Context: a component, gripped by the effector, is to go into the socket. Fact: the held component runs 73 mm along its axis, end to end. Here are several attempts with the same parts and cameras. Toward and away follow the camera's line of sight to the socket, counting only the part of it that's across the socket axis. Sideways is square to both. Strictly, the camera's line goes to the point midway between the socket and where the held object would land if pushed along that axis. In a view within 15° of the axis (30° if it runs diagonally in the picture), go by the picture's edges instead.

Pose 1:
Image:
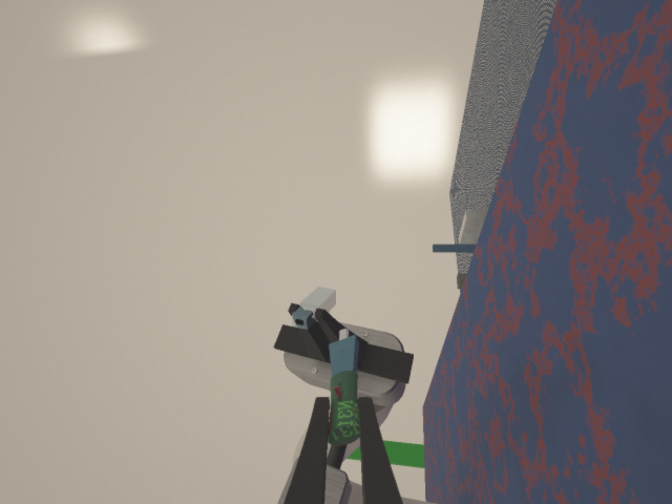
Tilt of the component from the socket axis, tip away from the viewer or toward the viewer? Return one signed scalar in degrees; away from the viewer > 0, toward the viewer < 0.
15
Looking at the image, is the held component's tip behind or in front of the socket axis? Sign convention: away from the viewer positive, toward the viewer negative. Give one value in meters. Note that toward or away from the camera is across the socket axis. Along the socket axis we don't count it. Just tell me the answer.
-0.020
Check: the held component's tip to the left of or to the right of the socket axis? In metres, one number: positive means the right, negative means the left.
0.023
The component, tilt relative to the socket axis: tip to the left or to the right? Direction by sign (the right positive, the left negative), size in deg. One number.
-16
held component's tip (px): x=344, y=331

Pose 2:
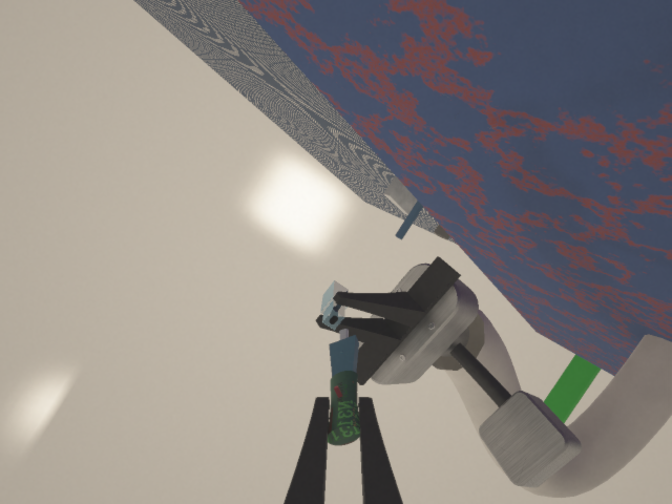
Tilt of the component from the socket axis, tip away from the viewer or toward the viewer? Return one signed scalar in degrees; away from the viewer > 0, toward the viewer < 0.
0
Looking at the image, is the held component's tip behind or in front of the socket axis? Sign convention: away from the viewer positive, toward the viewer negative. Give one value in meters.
0.004
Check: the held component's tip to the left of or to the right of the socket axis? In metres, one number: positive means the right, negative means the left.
0.006
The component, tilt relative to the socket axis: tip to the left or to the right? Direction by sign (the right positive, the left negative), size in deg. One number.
0
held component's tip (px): x=344, y=331

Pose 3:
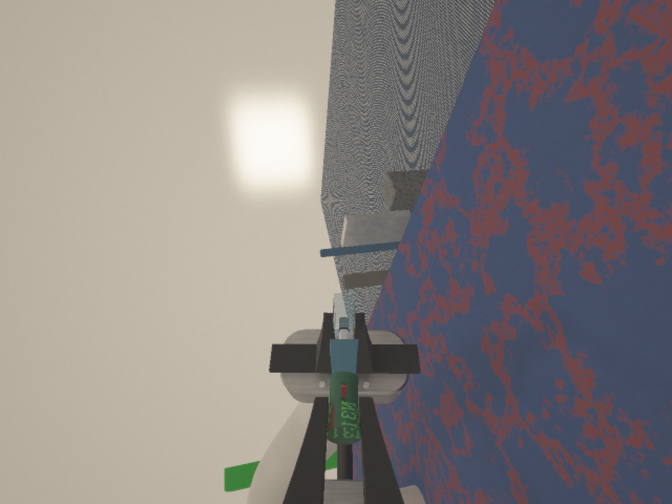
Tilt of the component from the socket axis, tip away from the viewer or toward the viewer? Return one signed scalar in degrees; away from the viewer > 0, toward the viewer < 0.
0
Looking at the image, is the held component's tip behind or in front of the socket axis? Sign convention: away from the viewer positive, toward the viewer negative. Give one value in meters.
0.000
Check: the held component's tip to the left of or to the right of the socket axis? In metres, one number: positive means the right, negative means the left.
0.000
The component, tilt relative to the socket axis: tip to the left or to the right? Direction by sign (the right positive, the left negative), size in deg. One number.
0
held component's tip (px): x=344, y=331

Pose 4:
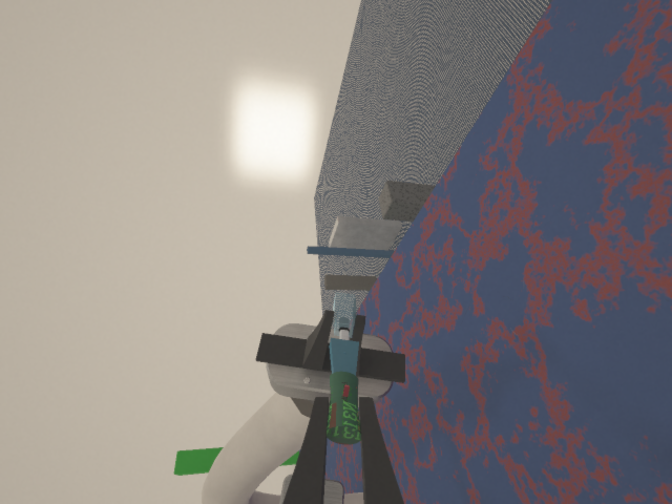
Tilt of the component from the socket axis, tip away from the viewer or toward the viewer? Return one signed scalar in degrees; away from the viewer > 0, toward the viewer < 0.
0
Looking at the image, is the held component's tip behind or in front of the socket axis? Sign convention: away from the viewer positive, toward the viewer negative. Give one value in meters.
0.000
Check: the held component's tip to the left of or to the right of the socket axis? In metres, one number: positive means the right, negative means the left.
0.000
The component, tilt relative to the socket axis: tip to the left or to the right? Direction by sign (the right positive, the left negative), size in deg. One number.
0
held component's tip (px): x=344, y=332

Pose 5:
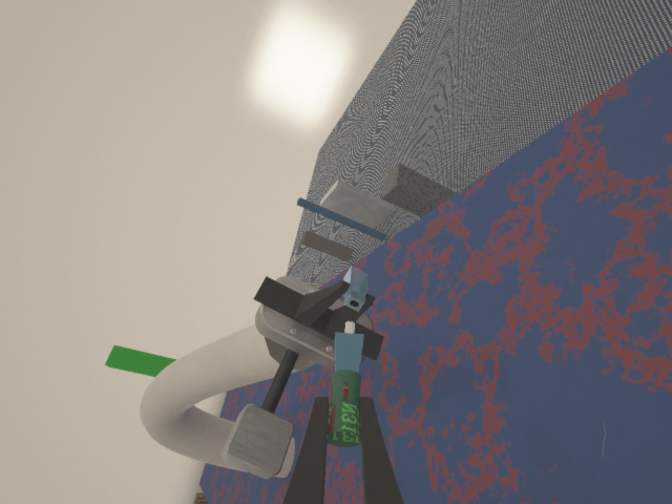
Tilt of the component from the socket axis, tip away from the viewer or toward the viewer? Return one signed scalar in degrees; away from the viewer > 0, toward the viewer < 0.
0
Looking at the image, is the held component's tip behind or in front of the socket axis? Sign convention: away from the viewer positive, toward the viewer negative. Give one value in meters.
-0.001
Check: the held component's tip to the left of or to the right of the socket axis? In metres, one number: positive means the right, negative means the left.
-0.002
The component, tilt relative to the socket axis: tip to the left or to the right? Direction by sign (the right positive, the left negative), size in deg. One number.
0
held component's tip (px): x=350, y=323
